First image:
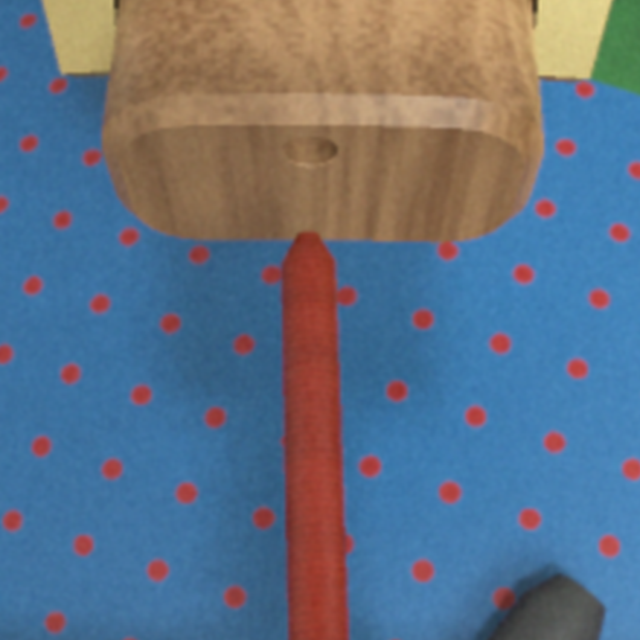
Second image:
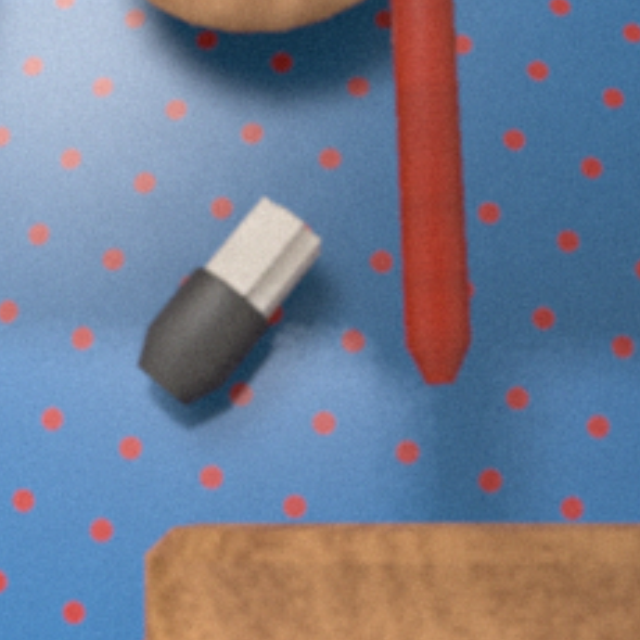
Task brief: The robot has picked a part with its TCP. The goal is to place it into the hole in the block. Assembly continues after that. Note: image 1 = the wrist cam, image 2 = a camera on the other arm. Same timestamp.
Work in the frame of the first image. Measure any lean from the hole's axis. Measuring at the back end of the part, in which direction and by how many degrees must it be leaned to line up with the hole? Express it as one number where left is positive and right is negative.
+2°
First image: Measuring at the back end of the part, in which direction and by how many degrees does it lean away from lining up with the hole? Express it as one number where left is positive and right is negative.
-2°
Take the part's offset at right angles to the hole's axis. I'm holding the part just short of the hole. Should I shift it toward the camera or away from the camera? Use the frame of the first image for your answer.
I should shift it away from the camera.
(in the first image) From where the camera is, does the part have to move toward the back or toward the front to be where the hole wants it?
back
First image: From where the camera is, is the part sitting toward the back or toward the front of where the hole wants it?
front
